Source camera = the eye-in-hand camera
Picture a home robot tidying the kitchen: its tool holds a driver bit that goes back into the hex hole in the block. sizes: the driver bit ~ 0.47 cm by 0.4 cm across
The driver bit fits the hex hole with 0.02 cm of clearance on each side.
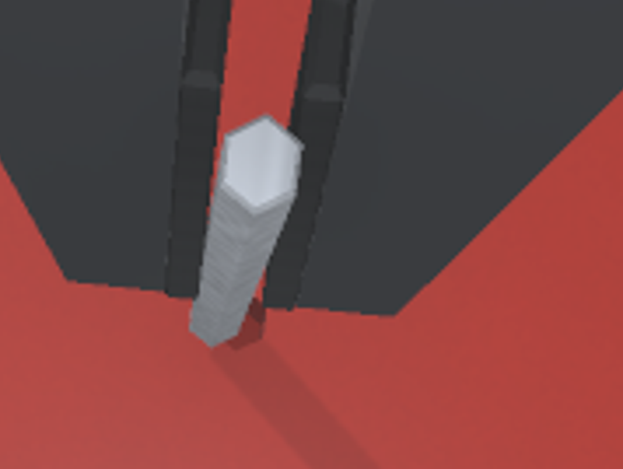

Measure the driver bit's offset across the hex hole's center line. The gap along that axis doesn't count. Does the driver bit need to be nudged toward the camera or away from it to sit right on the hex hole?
Away from it

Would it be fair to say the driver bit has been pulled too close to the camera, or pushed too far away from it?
pulled

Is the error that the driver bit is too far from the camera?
No

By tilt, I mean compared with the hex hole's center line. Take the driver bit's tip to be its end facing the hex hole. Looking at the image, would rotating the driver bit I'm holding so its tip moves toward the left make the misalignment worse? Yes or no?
Yes

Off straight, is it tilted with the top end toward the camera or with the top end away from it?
Top toward

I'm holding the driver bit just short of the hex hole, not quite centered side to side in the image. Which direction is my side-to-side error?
Leftward.

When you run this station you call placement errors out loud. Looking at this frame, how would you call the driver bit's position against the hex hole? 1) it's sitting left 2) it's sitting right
1
